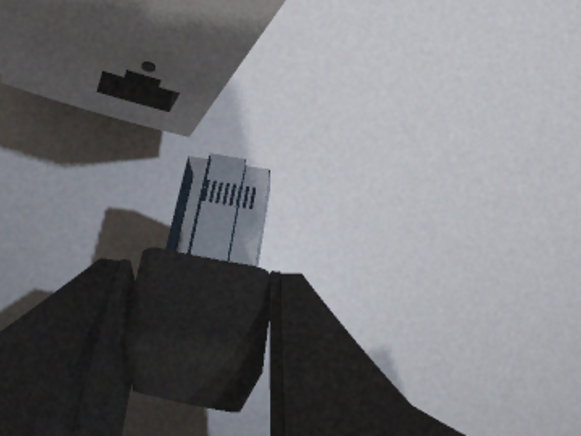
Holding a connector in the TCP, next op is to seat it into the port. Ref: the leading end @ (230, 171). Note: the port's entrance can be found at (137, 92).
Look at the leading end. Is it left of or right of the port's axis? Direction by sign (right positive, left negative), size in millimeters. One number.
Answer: +15
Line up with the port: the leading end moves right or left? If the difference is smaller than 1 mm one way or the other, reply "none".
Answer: left
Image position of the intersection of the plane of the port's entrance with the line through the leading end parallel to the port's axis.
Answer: (234, 110)
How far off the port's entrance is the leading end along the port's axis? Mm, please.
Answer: 10 mm
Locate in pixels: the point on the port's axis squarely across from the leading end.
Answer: (125, 154)
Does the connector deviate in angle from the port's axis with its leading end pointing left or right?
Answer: right
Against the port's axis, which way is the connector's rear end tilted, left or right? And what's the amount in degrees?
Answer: 7 degrees left
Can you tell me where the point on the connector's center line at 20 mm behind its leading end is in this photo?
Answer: (204, 305)
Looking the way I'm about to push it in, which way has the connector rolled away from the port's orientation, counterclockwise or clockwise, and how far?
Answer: Counterclockwise, 23°.
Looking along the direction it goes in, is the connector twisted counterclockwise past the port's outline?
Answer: Yes.
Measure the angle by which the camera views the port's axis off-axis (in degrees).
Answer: 62
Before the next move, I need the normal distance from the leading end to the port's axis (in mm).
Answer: 15
